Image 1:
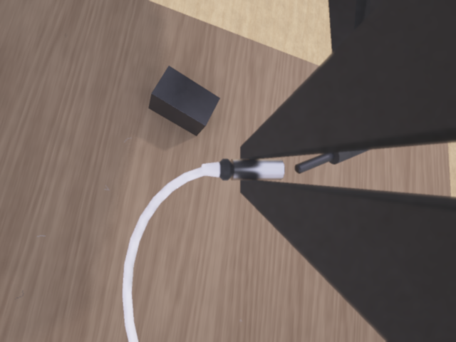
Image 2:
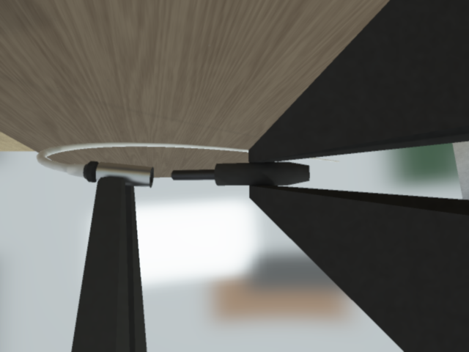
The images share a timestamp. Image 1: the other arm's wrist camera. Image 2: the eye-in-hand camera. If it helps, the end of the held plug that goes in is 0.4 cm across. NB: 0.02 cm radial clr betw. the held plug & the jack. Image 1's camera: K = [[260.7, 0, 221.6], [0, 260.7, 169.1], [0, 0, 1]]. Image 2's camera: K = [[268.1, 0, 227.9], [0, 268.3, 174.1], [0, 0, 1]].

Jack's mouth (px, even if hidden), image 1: (279, 169)
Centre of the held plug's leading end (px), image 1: (296, 169)
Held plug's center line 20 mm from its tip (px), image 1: (335, 153)
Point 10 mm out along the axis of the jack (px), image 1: (303, 169)
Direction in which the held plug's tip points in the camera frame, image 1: [-0.90, 0.33, -0.29]
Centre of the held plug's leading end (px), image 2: (172, 175)
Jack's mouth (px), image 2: (151, 177)
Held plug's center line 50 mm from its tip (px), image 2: (308, 173)
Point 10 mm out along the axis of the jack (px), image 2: (178, 180)
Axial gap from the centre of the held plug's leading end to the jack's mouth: 8 mm
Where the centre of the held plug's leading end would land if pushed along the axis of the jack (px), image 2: (152, 173)
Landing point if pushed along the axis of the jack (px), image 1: (278, 169)

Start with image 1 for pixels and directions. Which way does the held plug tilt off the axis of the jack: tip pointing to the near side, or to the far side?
Near side

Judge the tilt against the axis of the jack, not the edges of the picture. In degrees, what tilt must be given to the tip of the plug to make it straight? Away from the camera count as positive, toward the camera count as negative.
+7°

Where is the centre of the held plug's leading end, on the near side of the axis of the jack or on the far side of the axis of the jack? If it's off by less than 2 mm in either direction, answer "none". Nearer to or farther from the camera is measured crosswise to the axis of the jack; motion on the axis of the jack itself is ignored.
none

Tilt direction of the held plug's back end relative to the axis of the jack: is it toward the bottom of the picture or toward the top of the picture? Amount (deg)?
Up, 19 deg

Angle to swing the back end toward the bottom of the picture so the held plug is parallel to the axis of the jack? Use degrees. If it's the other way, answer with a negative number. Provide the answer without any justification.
19
